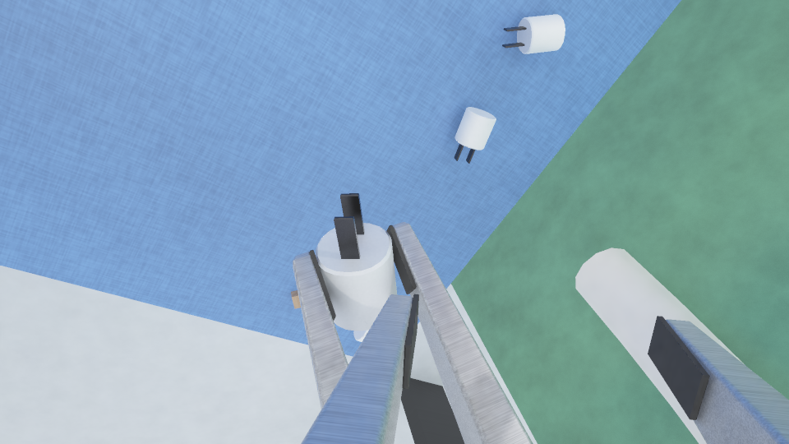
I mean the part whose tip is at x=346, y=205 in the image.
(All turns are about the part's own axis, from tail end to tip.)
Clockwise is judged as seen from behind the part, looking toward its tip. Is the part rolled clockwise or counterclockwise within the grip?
Counterclockwise

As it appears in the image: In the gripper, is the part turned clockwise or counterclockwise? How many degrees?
27° clockwise

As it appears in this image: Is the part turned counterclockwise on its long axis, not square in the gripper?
No

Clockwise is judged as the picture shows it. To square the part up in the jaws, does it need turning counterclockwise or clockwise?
Counterclockwise
